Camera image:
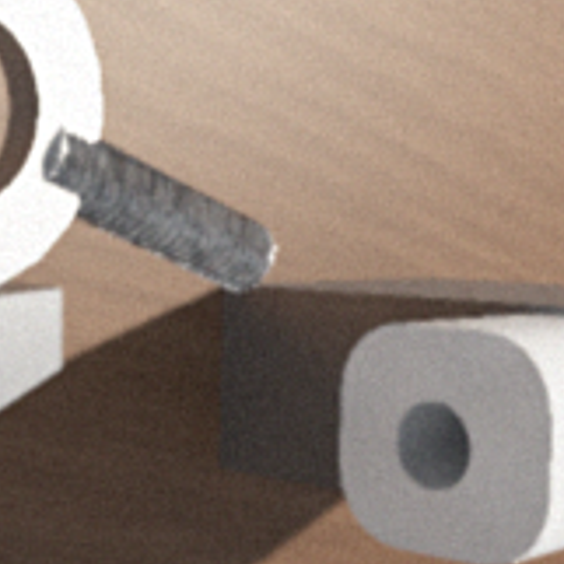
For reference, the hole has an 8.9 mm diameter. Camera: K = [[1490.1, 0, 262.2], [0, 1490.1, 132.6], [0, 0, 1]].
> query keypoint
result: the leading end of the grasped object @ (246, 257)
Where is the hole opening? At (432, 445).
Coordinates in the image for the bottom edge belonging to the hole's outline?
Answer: (437, 491)
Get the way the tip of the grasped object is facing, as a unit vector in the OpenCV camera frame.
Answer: [0.62, 0.37, 0.69]
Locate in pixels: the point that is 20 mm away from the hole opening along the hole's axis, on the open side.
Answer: (303, 468)
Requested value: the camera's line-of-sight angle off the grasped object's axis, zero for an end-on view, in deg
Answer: 44°
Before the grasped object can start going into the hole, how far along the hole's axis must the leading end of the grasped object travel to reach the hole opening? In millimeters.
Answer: 5 mm
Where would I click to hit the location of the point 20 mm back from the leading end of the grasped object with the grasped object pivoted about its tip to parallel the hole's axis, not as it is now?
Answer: (107, 259)
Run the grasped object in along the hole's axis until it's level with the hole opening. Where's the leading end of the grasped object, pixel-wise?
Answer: (278, 257)
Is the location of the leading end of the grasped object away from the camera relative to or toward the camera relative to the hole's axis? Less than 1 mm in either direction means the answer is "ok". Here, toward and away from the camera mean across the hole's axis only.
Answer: Away
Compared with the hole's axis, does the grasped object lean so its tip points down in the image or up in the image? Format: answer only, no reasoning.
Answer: Down
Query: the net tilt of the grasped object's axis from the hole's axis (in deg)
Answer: 19°
